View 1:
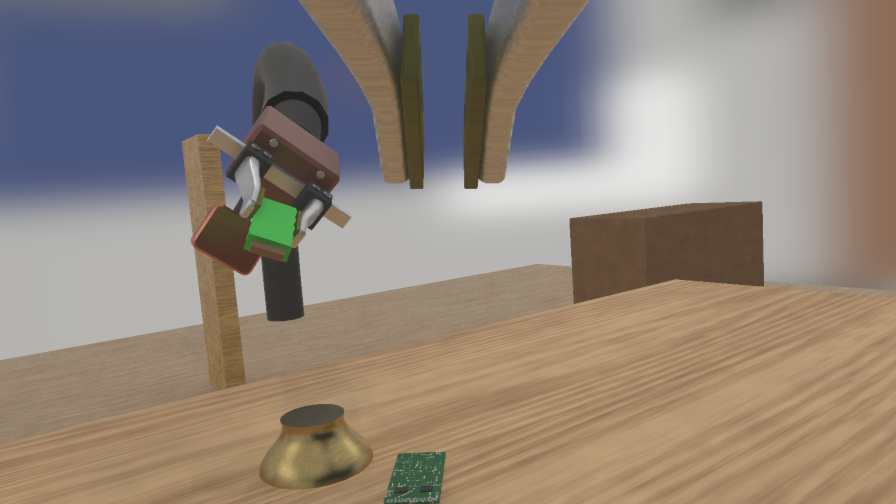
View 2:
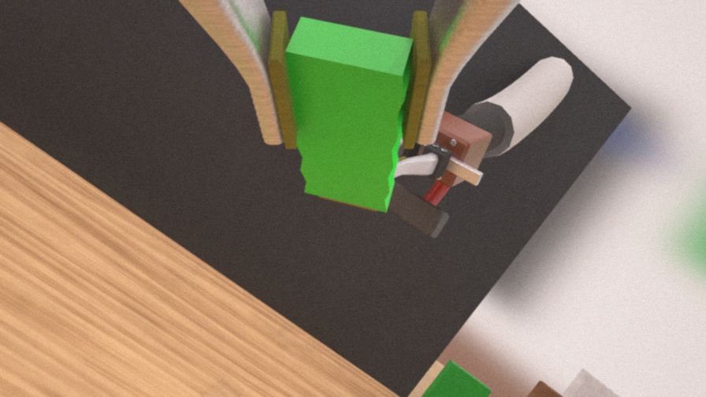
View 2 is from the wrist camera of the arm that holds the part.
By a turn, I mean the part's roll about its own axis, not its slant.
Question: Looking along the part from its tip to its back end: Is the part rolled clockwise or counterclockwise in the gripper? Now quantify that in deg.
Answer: 16° counterclockwise
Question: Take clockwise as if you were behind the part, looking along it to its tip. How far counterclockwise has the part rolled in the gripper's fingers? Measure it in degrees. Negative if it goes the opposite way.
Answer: -16
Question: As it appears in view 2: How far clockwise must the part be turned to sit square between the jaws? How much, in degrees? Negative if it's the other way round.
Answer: -16
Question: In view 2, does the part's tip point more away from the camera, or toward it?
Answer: Away
